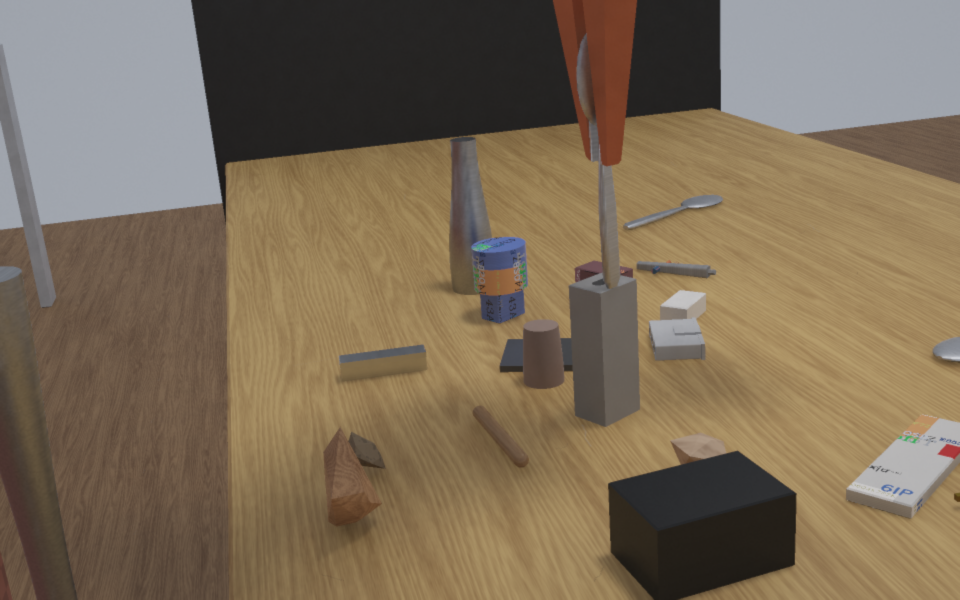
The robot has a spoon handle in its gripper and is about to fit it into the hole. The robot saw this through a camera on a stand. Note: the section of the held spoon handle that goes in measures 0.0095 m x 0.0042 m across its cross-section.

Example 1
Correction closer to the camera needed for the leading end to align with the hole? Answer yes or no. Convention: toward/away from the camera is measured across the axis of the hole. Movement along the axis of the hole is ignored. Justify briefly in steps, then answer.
Leading end at (612, 286), hole at (602, 281)
Gap along the axis ≈ 0.3 mm
Pushed straight in, it lands at (612, 287)
Its miss has a component of 5.9 px closer to the camera
Scale that way ≈ 0.7 px/mm
Offset = 5.9 / 0.7 = 8.4 mm
So: no
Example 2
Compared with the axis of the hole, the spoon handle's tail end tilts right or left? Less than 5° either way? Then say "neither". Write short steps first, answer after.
Leading end at (612, 286)
50 mm back along its center line: (605, 177)
If it were straight, that would be at (608, 176)
The difference has a component of 3.0 px left
At about 2.35 px/mm, that's 3.0 / 2.35 = 1.3 mm
Its tail end leans asin(1.3 / 50) = 1° that way, so its leading end points right
So: neither
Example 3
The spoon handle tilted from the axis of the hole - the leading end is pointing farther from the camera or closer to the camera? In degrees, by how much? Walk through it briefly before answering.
If it were straight, the spoon handle would be seen about 72° from end-on
It's seen about 70° from end-on
Its tail end leans 72 - 70 = 2° closer to the camera, so its leading end points farther from the camera
So: farther, 2°
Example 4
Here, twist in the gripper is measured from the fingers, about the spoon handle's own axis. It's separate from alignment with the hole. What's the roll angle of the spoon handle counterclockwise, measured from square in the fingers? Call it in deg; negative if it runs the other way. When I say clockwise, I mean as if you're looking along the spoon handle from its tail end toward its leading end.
21
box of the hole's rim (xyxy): [591, 278, 613, 285]
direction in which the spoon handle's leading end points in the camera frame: [0.10, 0.93, 0.35]
